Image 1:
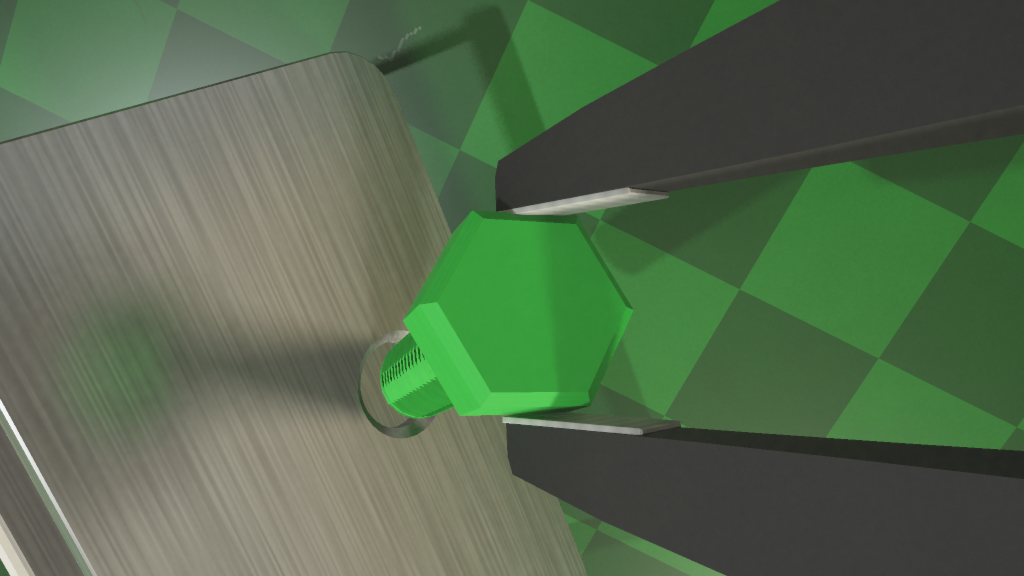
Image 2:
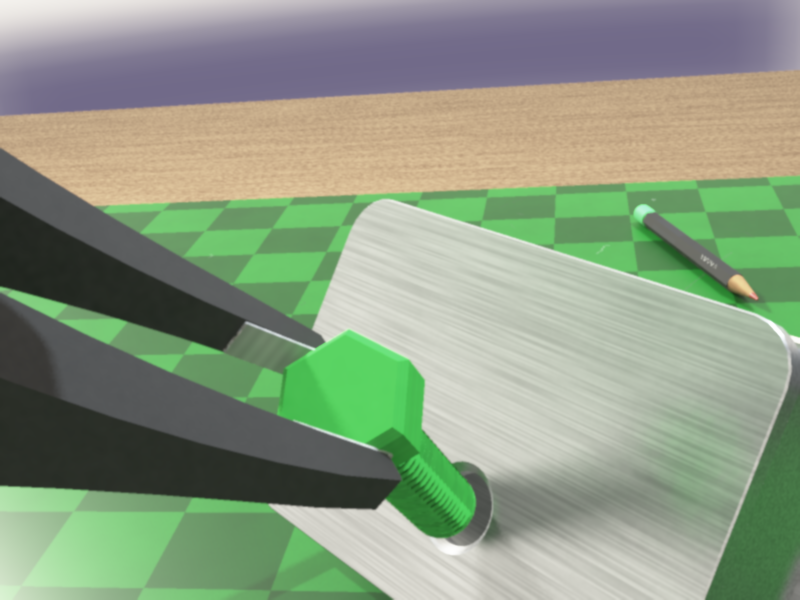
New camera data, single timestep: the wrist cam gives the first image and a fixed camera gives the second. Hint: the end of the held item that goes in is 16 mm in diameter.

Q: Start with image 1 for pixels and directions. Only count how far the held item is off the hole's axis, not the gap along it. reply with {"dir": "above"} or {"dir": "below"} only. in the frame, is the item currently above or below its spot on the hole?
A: {"dir": "above"}

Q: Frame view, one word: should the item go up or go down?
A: down

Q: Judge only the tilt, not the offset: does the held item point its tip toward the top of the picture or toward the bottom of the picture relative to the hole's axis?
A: Down

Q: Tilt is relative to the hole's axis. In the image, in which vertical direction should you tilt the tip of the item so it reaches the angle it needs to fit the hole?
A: Up

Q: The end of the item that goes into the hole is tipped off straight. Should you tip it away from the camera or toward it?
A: toward

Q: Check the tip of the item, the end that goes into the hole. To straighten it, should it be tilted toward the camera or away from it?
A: Toward the camera

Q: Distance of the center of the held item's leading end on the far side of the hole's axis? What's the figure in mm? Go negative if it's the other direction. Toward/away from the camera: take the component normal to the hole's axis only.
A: 0
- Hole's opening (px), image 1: [402, 384]
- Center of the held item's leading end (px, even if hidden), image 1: [418, 378]
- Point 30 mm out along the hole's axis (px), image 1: [507, 378]
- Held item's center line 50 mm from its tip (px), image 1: [497, 328]
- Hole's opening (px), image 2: [457, 507]
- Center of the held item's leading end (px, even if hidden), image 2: [443, 505]
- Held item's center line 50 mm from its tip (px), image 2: [367, 427]
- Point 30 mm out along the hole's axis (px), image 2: [364, 489]
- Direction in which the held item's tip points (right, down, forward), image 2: [0.33, 0.46, 0.83]
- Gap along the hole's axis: 6 mm
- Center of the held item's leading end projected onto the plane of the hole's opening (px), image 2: [460, 509]
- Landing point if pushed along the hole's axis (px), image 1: [400, 379]

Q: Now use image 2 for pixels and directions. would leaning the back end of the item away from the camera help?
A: yes

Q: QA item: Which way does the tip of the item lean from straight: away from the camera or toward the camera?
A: The tip leans 22° away from the camera.
